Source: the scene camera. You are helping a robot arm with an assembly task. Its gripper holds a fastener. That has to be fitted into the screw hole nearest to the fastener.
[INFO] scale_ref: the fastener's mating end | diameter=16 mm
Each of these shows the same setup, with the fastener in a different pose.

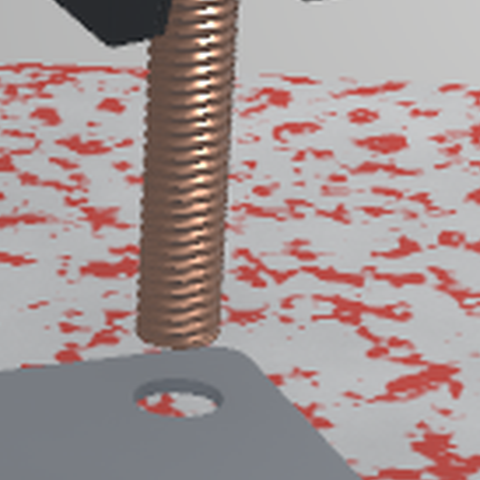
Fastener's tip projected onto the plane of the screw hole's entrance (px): (174, 387)
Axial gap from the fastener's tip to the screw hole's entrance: 10.7 mm

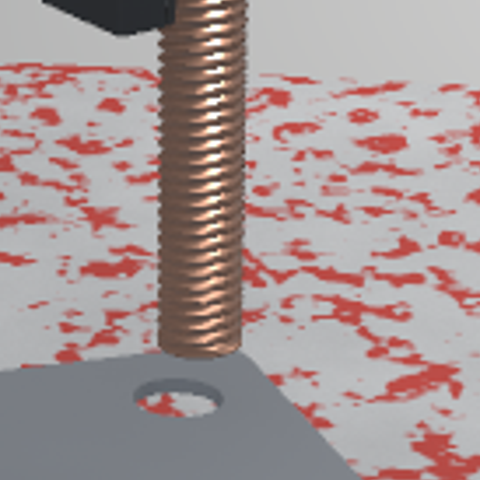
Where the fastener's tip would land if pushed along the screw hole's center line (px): (196, 395)
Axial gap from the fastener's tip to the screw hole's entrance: 10.1 mm

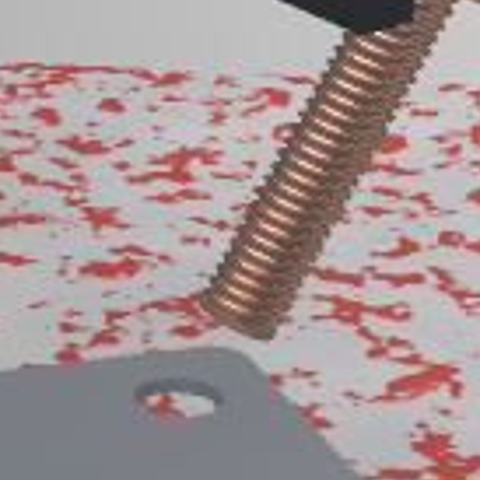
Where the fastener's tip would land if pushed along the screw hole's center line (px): (229, 405)
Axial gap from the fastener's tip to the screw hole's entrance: 16.7 mm

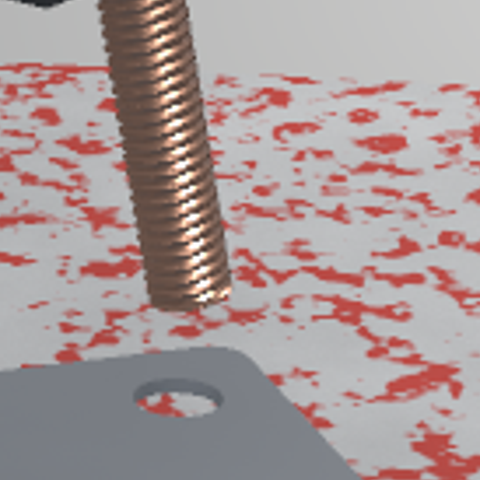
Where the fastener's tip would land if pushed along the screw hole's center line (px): (185, 395)
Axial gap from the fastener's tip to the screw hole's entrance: 19.8 mm

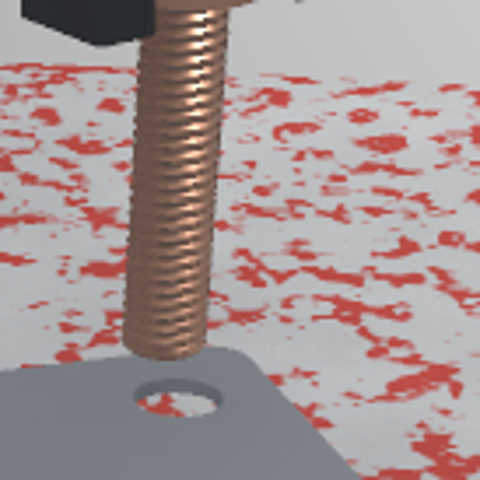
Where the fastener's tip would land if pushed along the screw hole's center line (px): (160, 390)
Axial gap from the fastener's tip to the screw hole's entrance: 9.6 mm

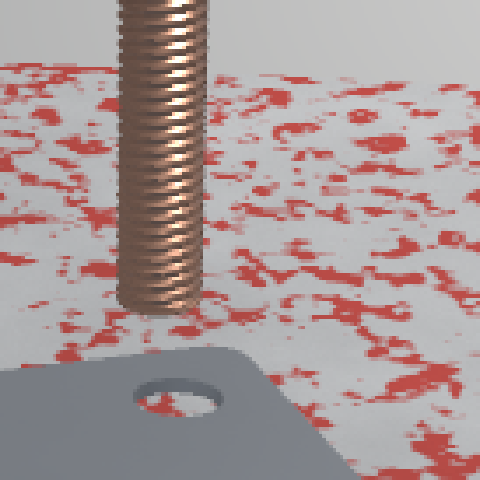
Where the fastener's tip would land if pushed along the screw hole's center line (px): (153, 403)
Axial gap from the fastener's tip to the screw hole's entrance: 20.4 mm

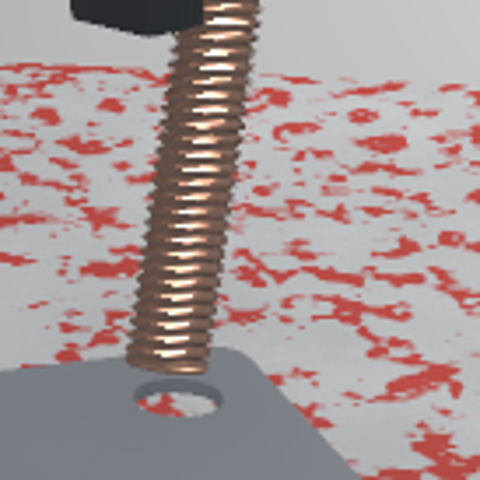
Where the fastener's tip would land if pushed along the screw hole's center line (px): (163, 405)
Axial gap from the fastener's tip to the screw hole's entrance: 7.8 mm
